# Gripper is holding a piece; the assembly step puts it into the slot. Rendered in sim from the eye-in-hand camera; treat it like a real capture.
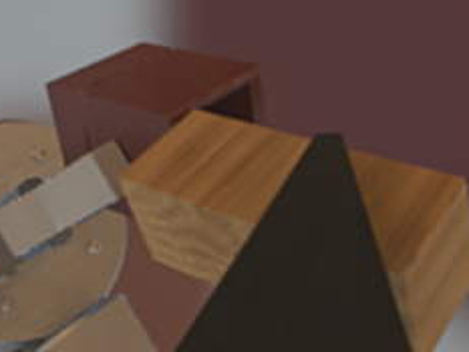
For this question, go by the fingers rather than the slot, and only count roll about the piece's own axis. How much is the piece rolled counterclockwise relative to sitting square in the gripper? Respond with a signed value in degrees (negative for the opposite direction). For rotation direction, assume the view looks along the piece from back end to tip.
+12

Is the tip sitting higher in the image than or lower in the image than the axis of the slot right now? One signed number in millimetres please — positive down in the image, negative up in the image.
+10.5

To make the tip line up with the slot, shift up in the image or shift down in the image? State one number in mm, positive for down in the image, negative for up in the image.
-10.5

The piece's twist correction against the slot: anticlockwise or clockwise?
The twist correction is clockwise.

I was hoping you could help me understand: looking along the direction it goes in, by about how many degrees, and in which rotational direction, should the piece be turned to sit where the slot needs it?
12° clockwise

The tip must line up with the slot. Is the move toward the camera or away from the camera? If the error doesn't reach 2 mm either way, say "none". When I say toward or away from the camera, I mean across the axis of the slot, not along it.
away

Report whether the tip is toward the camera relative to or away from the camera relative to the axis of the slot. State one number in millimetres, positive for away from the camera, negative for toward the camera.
-14.7

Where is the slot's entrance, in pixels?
(228, 150)

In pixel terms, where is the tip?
(172, 182)

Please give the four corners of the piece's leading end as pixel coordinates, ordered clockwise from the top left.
(118, 175), (191, 112), (218, 188), (152, 255)

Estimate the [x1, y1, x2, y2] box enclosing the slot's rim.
[183, 83, 266, 220]

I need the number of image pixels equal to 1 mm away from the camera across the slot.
2.7

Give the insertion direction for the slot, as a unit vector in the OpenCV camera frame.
[-0.82, -0.15, 0.56]

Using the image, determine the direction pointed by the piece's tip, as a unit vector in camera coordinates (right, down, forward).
[-0.82, -0.15, 0.56]

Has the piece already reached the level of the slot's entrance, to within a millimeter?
yes

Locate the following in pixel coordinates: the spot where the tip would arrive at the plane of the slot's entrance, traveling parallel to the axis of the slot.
(172, 182)
